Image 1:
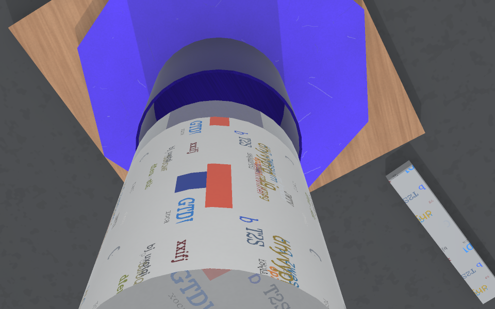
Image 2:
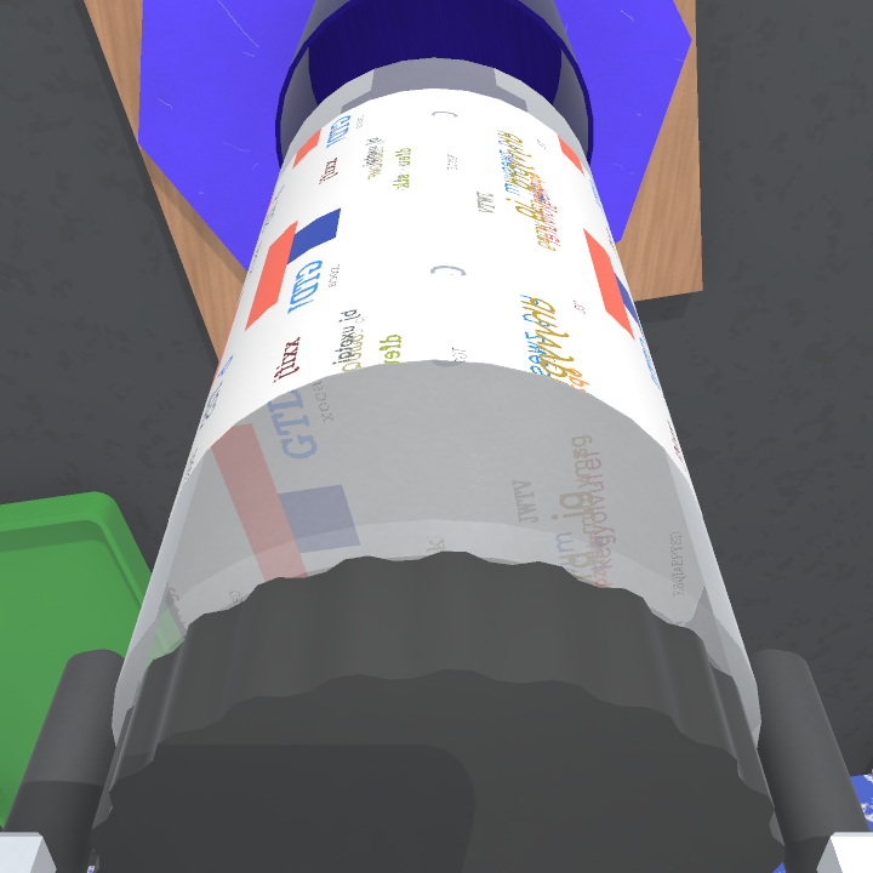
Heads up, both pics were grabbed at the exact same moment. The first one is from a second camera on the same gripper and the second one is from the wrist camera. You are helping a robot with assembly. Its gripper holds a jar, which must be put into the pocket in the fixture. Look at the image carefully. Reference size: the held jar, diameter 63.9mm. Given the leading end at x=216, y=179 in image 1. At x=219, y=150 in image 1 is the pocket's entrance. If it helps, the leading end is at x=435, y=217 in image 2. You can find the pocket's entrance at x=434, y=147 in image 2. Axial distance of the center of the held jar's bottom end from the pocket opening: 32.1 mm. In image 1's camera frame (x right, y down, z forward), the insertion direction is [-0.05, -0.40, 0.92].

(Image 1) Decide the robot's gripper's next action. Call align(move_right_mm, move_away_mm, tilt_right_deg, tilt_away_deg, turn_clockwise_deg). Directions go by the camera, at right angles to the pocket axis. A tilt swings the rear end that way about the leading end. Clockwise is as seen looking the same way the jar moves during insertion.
align(1.0, 2.0, 0, 0, 0)
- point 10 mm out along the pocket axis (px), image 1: x=219, y=159
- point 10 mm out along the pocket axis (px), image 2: x=434, y=164
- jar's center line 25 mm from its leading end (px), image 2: x=435, y=275
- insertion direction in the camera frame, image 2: [0.00, -0.60, 0.80]
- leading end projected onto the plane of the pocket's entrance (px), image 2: x=435, y=157
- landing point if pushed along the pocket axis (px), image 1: x=217, y=146

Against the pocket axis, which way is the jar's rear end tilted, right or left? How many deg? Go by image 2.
0°

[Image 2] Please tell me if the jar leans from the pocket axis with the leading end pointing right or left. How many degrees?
0°
